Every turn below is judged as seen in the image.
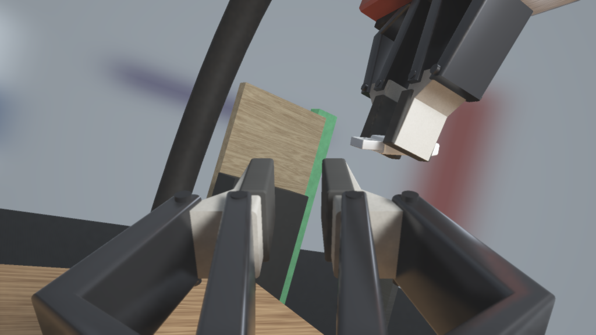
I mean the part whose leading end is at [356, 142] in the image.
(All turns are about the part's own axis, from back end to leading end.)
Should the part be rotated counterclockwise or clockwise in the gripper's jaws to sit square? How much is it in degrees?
9 deg counterclockwise

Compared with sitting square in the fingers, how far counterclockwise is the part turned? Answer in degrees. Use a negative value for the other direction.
-9
